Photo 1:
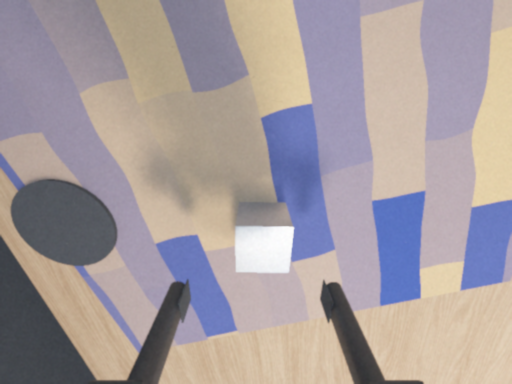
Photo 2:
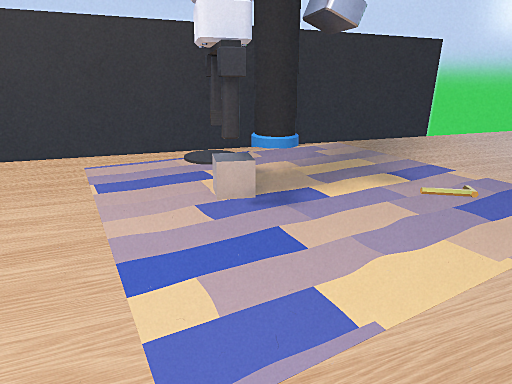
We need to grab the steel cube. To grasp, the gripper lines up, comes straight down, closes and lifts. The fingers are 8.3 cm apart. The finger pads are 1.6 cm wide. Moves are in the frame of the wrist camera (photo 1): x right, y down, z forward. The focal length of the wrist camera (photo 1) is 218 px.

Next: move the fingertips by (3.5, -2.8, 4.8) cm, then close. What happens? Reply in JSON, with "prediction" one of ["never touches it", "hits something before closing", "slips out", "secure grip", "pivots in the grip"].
{"prediction": "hits something before closing"}
